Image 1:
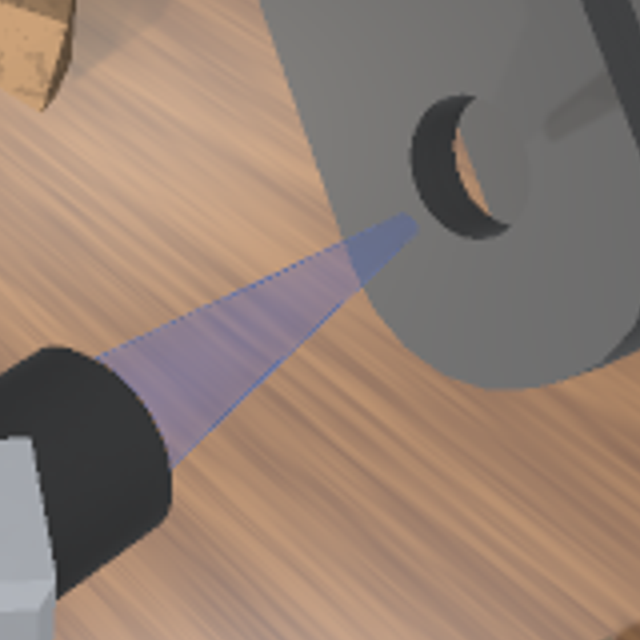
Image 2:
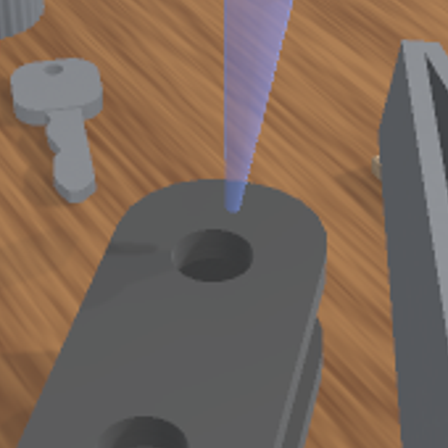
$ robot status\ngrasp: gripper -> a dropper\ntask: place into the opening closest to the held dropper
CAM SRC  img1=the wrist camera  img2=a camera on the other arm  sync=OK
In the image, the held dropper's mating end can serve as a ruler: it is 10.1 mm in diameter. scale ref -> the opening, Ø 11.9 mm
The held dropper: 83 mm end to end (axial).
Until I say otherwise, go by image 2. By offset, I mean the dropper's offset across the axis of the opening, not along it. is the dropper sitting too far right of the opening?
yes

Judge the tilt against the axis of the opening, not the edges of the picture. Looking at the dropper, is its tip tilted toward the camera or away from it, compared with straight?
toward

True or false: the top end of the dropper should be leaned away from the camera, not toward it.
False

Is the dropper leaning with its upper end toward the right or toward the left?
Its upper end is leaning toward the right.

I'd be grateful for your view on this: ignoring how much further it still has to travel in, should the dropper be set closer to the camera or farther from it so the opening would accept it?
closer

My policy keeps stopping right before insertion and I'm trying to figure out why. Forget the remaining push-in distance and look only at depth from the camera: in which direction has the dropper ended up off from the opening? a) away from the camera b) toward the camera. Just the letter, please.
a
